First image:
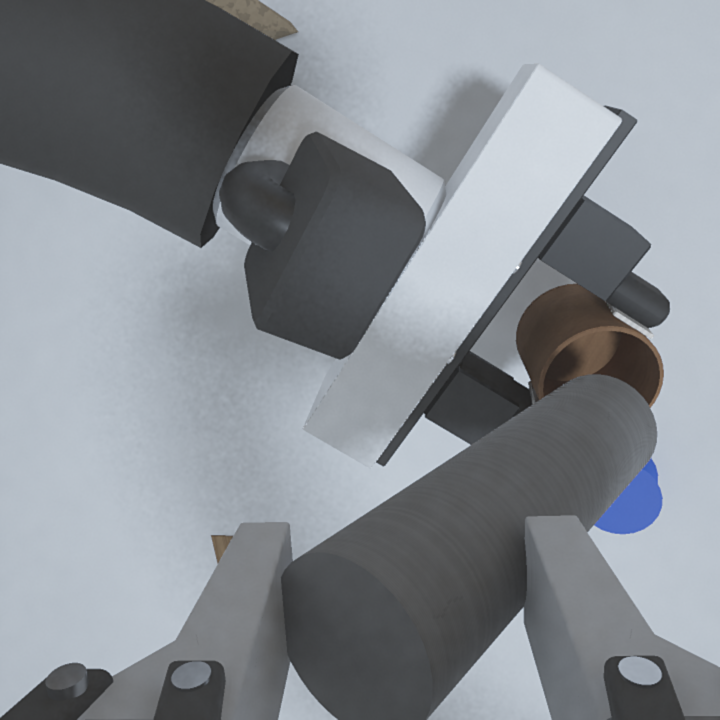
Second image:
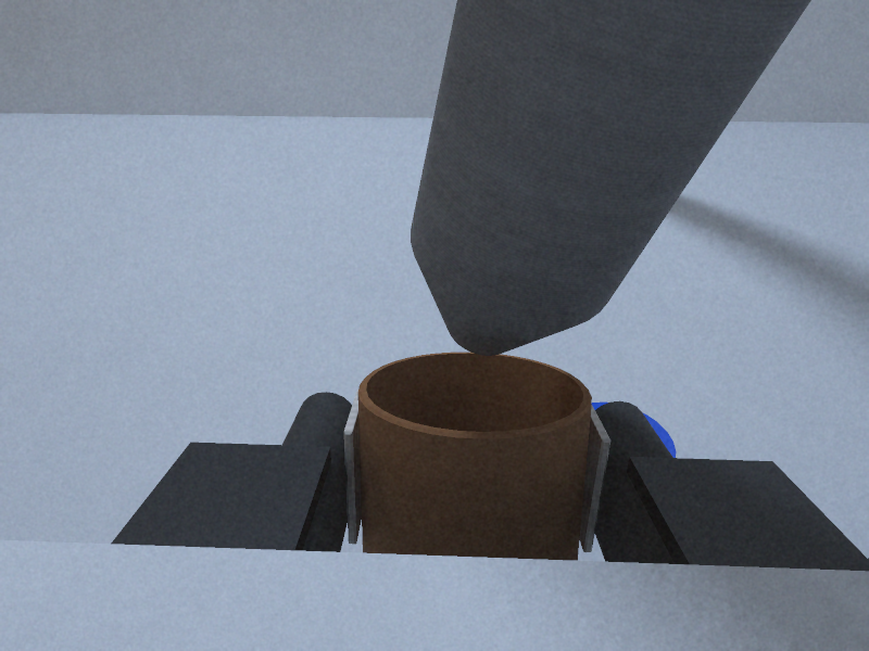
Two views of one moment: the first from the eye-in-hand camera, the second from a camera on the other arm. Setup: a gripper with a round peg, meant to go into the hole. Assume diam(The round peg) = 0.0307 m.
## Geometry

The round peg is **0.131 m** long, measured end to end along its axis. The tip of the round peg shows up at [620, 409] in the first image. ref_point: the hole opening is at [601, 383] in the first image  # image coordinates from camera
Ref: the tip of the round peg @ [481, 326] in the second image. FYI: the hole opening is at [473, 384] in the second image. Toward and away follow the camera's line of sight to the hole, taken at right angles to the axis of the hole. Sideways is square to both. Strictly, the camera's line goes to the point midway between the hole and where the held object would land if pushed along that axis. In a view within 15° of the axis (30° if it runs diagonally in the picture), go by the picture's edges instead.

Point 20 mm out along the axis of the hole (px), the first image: [622, 416]
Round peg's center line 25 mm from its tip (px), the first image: [591, 434]
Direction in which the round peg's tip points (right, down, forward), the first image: [0.61, -0.23, 0.76]
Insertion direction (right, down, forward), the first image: [0.01, -0.44, 0.90]
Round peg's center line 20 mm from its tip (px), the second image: [517, 240]
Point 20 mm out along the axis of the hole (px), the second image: [476, 265]
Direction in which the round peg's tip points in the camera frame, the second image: [-0.18, 0.62, 0.77]
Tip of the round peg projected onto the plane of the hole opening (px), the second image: [480, 374]
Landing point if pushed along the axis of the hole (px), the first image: [611, 395]

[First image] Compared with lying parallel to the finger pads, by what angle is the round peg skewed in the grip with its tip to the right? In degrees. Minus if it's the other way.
35

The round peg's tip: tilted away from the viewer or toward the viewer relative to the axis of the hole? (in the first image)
Away

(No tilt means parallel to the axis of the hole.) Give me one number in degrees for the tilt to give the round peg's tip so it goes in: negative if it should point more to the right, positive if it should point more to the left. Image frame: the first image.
+24°

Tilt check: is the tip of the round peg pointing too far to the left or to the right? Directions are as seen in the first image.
right

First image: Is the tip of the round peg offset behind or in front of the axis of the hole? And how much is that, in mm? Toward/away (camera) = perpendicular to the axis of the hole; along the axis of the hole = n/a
5.5 mm behind

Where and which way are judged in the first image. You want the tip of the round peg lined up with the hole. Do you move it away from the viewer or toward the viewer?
Toward
